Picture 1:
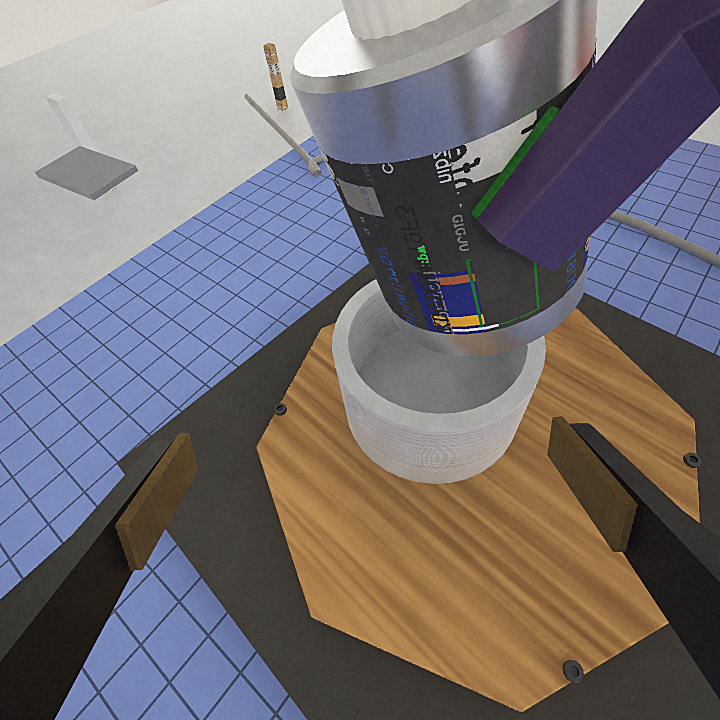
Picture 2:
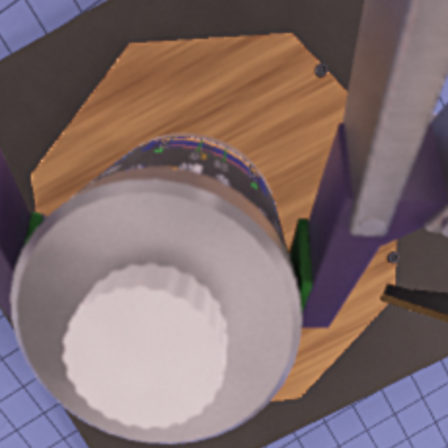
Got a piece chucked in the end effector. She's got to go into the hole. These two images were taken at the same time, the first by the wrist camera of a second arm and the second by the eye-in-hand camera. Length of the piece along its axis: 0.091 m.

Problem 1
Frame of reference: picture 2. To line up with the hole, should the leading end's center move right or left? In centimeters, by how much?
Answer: right, 0.06 cm

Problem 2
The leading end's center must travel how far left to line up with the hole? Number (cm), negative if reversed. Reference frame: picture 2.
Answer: -0.06

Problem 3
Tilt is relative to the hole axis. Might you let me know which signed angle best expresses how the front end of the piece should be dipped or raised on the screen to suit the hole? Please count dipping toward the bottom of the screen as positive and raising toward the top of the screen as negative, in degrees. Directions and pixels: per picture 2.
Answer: +13°

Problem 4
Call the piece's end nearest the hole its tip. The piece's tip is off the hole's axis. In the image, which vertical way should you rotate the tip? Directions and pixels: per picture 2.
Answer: Down

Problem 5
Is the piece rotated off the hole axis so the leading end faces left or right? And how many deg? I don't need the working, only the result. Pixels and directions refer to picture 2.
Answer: right, 8°

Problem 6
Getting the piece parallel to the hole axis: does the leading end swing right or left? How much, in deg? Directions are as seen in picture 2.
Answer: left, 8°

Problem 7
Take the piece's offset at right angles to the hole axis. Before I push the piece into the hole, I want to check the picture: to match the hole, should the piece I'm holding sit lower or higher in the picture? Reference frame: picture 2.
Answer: lower

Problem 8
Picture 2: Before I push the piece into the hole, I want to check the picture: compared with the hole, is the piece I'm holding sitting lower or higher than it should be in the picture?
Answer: higher

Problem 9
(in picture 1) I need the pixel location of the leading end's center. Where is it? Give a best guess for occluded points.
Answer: [481, 285]

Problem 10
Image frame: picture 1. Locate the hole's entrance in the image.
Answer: [435, 336]

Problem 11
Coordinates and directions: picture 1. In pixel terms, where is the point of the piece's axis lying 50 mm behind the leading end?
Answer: [452, 140]

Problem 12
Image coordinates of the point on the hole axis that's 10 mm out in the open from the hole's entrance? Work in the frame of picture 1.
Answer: [437, 317]

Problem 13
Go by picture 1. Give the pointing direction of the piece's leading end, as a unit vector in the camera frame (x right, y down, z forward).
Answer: [0.35, 0.60, 0.72]

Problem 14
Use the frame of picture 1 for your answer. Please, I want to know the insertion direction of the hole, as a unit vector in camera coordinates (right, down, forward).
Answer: [0.09, 0.59, 0.81]

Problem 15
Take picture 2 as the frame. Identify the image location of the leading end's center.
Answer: [186, 229]

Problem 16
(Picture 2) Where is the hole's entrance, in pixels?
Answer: [185, 269]

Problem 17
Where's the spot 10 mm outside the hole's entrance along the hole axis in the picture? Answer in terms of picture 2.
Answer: [187, 272]

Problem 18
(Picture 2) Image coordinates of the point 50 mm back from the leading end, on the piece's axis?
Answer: [169, 282]

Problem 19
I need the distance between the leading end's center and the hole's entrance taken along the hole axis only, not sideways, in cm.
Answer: 1.79 cm

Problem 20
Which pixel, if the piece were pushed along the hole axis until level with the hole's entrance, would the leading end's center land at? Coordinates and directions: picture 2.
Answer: [184, 227]

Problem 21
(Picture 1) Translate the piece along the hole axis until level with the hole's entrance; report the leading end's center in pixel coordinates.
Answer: [475, 321]

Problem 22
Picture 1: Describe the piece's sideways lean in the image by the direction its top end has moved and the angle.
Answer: Left, 16°
